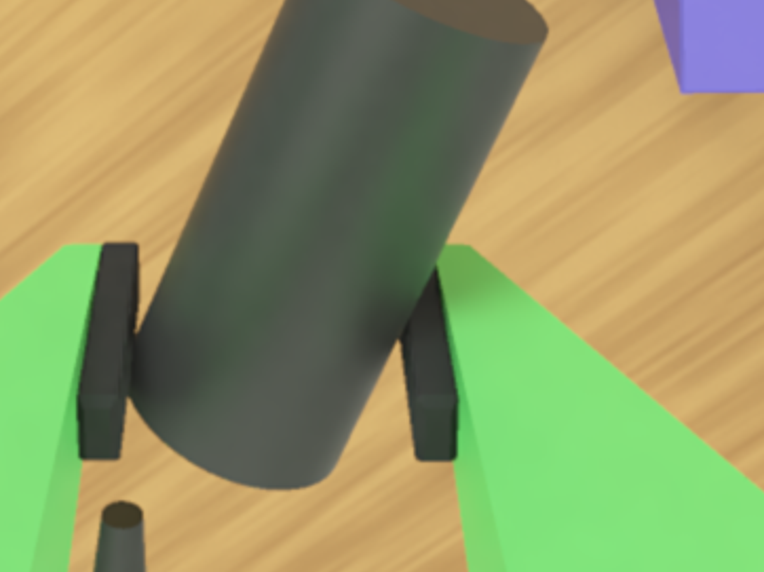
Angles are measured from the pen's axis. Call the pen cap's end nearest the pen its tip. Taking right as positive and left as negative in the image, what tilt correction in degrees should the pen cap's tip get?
19°
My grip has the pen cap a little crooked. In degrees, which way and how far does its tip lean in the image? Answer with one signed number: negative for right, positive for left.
19°
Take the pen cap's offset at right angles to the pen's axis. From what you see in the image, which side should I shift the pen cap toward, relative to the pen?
The left
